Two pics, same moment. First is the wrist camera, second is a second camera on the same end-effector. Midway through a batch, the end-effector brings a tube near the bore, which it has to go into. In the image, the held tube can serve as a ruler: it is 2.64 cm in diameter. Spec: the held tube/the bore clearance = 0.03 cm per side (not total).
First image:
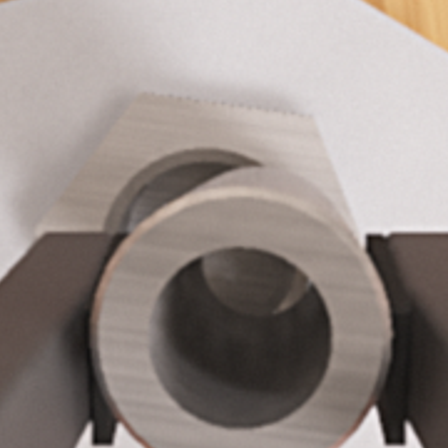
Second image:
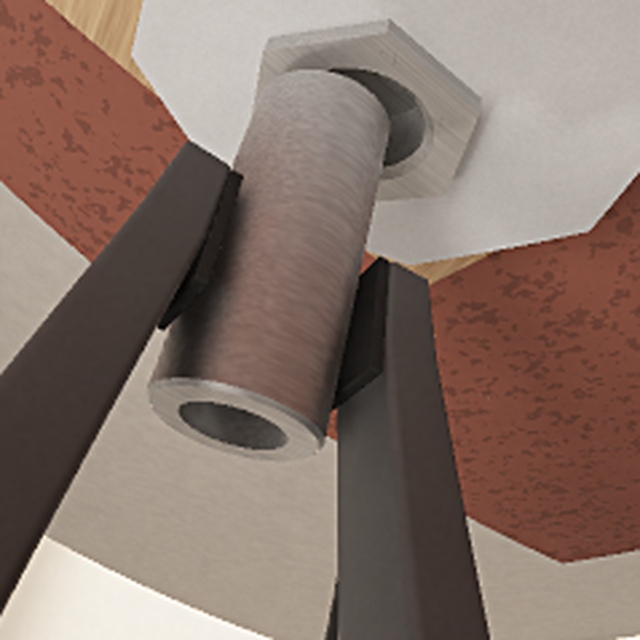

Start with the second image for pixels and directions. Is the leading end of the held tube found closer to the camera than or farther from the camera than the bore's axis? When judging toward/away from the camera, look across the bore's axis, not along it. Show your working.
Tip at (323, 120), bore at (358, 128)
Gap along the axis ≈ 4.0 mm
Pushed straight in, it lands at (327, 107)
Its miss has a component of 10.6 px closer to the camera
Scale that way ≈ 3.58 px/mm
Offset = 10.6 / 3.58 = 3.0 mm
Final answer: closer

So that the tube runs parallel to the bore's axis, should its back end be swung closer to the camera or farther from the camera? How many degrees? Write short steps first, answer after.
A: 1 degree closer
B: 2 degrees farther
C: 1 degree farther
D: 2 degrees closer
If it were straight, the tube would be seen about 44° from end-on
It's seen about 46° from end-on
Its back end leans 46 - 44 = 2° farther from the camera, so its tip points closer to the camera
Final answer: D
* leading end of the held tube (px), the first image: (258, 259)
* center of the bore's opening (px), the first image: (206, 254)
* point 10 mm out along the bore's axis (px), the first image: (202, 263)
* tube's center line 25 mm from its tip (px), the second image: (293, 218)
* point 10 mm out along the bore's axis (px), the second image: (348, 162)
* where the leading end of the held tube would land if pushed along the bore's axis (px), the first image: (258, 256)

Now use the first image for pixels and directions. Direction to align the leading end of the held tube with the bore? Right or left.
left

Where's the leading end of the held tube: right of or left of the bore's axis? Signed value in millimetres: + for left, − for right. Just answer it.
-7.7
